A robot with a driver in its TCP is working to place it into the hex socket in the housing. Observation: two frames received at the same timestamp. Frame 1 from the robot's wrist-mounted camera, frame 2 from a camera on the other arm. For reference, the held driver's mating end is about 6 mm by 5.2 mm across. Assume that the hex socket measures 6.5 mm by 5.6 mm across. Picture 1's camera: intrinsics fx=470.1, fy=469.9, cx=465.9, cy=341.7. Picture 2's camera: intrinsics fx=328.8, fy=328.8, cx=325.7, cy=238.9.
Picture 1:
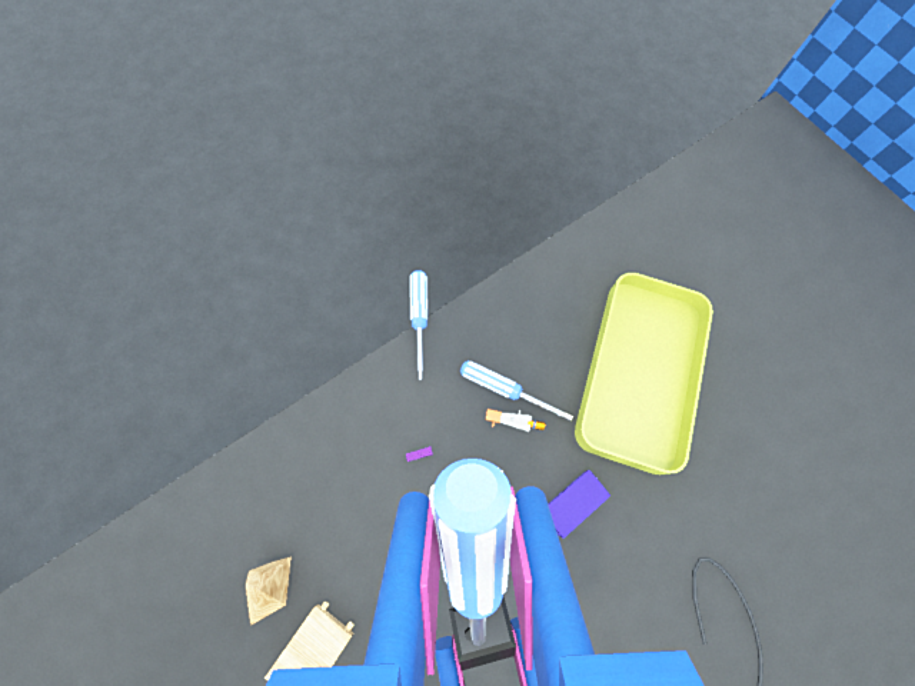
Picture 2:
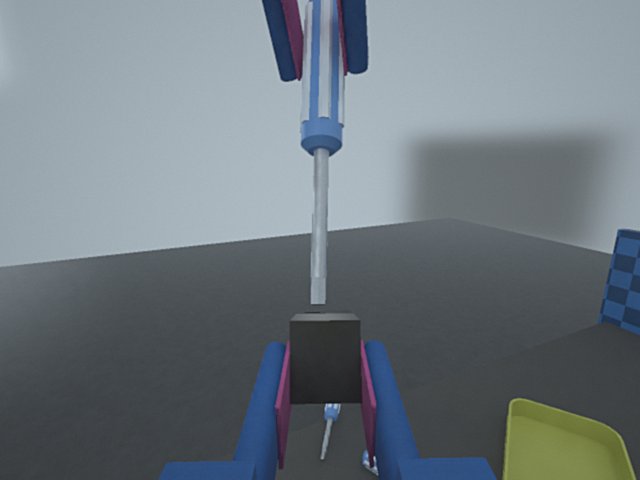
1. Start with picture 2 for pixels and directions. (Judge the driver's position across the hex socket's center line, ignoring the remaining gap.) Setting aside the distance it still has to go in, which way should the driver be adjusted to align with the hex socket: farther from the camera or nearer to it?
Farther
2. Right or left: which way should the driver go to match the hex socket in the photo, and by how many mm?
Left, 2 mm
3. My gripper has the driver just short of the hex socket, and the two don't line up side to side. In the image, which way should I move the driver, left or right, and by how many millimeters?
Left, 2 mm
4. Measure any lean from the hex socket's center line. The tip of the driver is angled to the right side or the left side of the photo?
It is angled to the left side.
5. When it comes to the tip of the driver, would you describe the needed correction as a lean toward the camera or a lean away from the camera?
Away
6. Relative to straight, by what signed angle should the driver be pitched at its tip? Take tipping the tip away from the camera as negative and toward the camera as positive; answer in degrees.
-3°
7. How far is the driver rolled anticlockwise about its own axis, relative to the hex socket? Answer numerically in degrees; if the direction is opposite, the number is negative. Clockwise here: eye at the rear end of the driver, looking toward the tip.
0
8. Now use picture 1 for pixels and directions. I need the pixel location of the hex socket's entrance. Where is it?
(471, 633)
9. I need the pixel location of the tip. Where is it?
(478, 638)
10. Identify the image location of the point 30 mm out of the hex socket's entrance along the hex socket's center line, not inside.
(468, 618)
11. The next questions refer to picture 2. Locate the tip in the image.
(318, 304)
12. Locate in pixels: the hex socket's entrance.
(312, 312)
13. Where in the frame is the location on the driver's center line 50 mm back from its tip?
(320, 176)
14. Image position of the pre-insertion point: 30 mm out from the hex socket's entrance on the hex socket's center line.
(311, 233)
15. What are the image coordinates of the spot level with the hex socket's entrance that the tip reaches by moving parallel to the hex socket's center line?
(318, 313)
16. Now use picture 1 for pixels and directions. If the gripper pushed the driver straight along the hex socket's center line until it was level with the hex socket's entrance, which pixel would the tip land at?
(478, 639)
